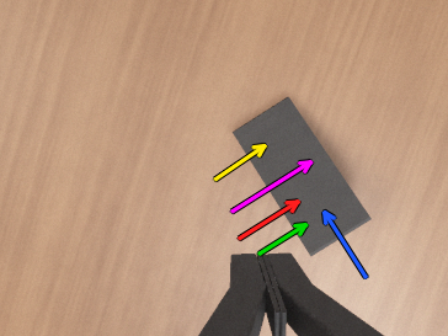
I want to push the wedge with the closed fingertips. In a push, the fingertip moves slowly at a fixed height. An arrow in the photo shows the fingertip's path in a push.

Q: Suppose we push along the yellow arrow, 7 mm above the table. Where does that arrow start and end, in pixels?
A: From (215, 179) to (264, 145)

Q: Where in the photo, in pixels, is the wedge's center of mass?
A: (307, 186)

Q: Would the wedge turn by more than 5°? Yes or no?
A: Yes
